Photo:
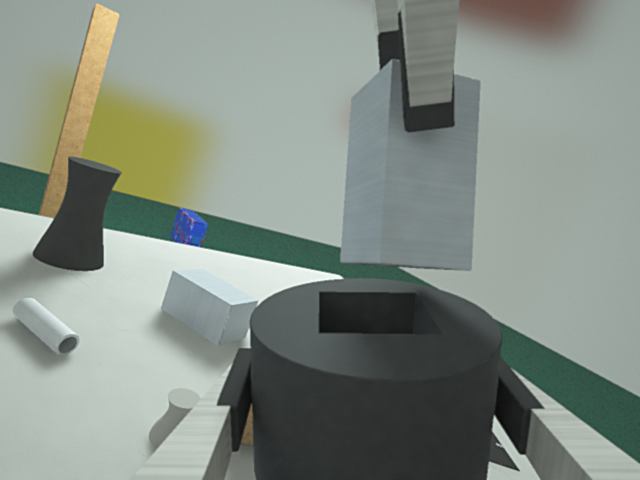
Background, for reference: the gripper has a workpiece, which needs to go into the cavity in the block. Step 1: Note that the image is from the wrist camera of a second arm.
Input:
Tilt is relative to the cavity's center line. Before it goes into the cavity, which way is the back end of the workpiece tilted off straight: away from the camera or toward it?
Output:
The back end is tilted 16° away from the camera.
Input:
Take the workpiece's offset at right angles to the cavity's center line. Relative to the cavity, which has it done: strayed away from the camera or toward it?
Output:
away
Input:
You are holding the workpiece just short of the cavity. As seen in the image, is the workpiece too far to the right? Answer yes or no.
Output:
Yes
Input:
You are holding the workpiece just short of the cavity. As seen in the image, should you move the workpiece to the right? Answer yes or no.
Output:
No
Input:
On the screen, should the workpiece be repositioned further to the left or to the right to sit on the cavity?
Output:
It should be repositioned further to the left.
